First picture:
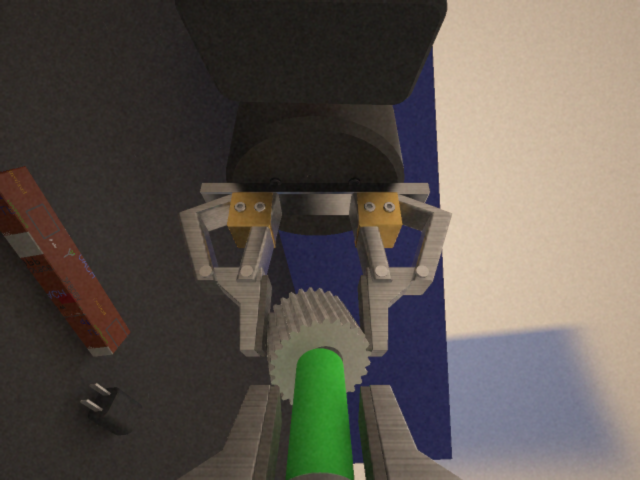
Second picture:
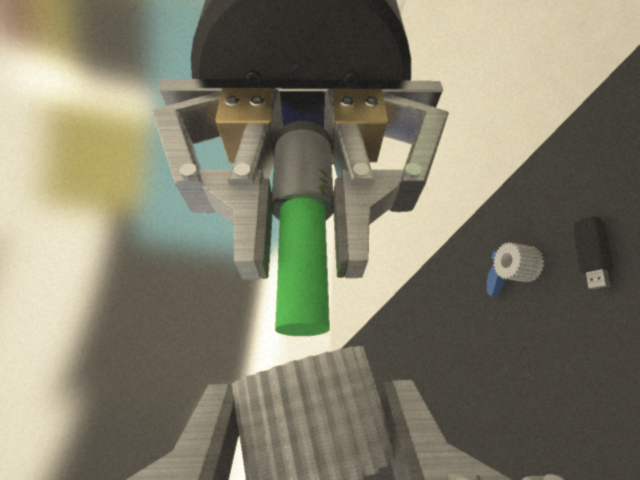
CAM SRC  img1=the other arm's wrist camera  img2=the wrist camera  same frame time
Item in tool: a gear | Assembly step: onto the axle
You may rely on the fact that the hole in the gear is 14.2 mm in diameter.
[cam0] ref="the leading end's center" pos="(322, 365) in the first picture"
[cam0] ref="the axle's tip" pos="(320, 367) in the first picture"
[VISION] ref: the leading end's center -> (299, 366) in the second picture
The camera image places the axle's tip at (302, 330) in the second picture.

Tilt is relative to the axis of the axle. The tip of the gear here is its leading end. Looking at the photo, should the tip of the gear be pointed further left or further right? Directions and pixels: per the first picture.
It should be pointed further left.

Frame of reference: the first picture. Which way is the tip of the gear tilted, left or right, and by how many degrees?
Right, 14 degrees

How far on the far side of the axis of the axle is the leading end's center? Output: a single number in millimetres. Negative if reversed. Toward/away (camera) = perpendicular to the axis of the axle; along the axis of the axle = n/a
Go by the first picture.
6

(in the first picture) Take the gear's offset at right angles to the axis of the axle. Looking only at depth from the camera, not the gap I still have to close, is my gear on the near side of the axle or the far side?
It's on the far side.

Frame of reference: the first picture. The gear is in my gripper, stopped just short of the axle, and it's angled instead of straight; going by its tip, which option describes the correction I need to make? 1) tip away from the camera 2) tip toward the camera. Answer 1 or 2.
1

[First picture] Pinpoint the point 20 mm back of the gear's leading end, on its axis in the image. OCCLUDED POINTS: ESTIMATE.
(309, 331)

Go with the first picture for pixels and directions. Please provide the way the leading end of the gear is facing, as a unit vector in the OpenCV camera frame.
[0.24, 0.27, -0.93]

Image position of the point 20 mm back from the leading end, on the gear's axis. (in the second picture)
(320, 457)

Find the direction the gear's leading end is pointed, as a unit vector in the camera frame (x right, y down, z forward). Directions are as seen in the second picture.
[-0.26, -0.87, 0.42]

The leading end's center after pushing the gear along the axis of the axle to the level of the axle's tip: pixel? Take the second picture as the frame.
(300, 335)

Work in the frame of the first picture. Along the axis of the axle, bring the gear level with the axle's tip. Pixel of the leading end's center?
(322, 383)
